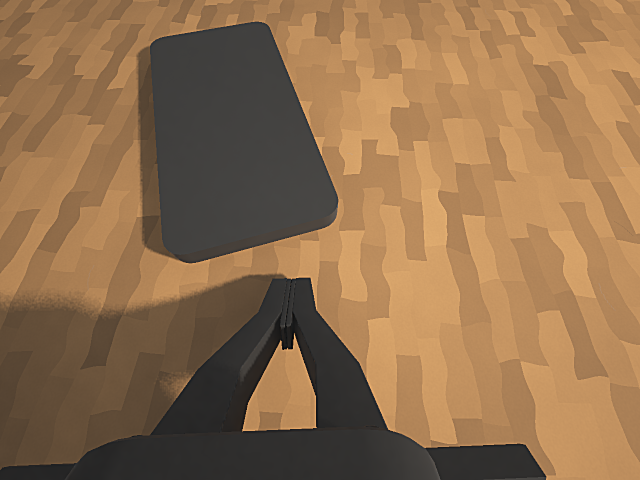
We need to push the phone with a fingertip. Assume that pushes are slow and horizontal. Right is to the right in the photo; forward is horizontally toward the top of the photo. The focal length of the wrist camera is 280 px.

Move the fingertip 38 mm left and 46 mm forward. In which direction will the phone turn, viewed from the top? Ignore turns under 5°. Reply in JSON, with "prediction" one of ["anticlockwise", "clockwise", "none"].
{"prediction": "clockwise"}

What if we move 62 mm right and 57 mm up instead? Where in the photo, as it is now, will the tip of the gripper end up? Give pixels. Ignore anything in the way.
(560, 211)
